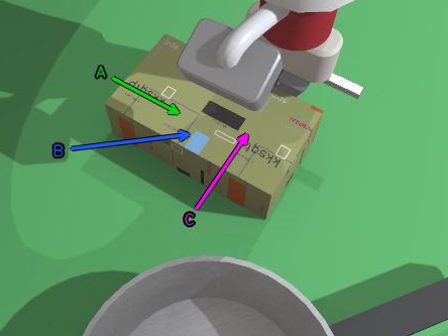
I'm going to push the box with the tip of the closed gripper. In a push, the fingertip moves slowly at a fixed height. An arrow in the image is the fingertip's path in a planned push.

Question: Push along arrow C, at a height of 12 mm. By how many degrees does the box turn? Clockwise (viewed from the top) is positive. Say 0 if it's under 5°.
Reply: -19
